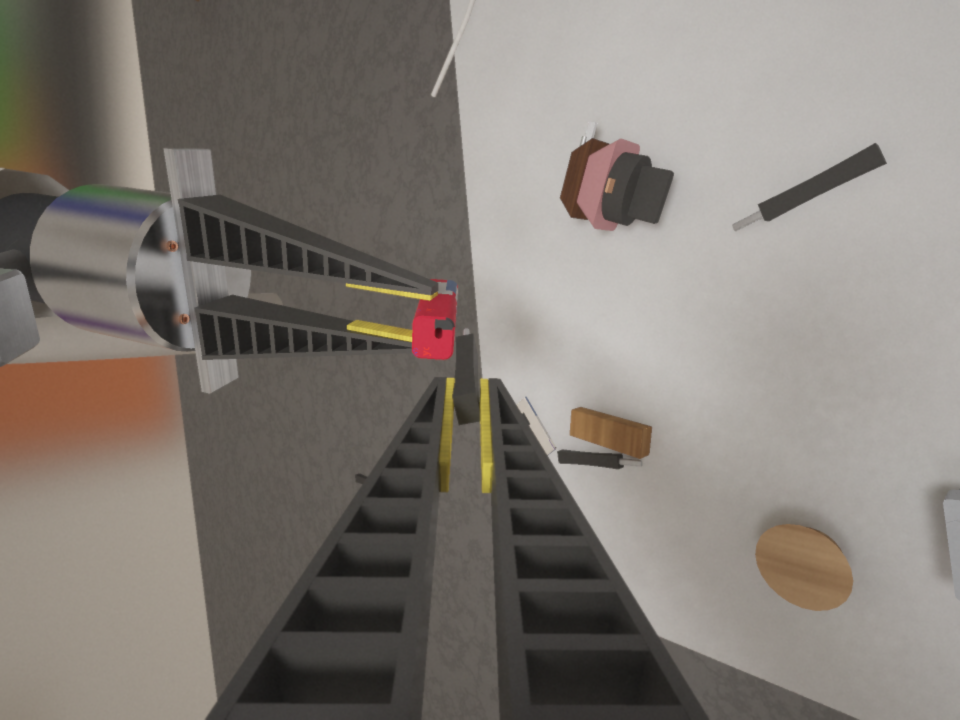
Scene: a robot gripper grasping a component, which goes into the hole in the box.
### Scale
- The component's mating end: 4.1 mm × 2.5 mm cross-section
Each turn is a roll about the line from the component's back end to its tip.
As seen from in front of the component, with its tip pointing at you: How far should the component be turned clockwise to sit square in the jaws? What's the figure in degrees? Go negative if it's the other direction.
-13
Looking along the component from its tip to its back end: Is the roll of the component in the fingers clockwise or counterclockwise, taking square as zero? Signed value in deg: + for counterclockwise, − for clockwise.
-13
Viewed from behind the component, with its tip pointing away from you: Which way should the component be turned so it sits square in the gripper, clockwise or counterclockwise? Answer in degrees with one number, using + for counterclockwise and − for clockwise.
-13
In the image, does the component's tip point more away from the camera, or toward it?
away
